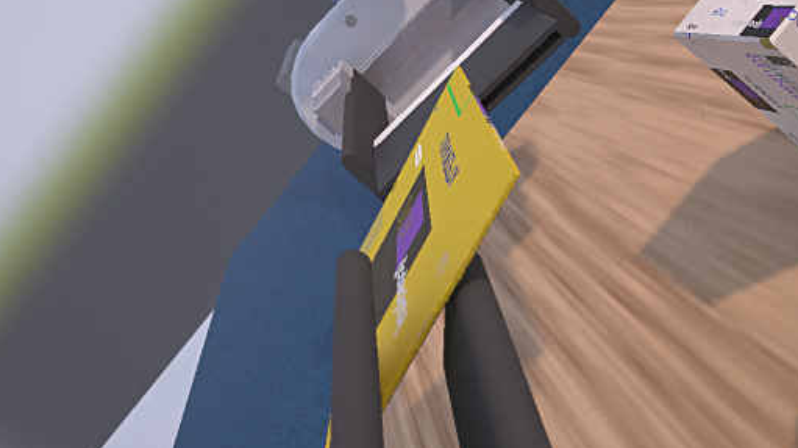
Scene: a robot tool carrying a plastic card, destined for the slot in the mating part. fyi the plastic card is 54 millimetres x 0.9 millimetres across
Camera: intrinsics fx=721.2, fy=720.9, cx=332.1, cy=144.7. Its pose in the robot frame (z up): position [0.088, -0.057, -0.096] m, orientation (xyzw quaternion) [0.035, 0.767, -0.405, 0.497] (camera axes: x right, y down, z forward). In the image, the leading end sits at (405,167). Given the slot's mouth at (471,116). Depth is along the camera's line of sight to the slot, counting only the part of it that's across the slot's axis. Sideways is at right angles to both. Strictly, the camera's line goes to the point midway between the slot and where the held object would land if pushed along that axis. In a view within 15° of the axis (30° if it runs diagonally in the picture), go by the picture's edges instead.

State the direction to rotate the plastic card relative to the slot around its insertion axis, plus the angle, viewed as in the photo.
clockwise, 18°
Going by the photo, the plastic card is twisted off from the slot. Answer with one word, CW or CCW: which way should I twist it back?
CW
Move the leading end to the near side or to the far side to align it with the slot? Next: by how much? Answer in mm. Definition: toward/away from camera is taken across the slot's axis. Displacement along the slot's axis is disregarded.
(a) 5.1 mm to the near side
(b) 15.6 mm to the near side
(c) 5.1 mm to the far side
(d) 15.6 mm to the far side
a
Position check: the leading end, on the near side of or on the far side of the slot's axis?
far side
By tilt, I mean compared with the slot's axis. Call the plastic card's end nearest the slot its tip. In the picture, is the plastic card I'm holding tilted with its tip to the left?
No
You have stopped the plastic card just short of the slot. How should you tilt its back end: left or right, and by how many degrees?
Right, 2°
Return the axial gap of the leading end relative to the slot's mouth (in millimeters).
4.0 mm
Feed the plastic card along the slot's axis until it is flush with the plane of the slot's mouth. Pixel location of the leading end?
(404,161)
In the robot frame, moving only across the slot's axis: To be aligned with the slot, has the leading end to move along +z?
no
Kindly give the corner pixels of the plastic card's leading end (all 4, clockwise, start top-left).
(454,70), (457,72), (360,256), (356,255)
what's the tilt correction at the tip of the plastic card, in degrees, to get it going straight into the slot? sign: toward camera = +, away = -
+4°
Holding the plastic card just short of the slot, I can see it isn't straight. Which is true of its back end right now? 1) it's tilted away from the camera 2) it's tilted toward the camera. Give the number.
2
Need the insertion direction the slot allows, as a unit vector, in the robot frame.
[0.55, -0.84, -0.01]
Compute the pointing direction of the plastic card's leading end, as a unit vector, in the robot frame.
[0.55, -0.83, -0.10]
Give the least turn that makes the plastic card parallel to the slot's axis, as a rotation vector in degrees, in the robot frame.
[-4, -3, -1]
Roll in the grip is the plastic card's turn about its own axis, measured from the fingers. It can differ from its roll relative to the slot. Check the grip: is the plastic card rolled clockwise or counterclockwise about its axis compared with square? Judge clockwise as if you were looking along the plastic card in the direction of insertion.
clockwise
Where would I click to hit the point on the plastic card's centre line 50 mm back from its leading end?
(407,247)
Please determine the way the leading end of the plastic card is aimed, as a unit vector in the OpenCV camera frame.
[0.09, -0.25, 0.96]
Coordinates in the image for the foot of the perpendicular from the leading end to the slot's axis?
(473,121)
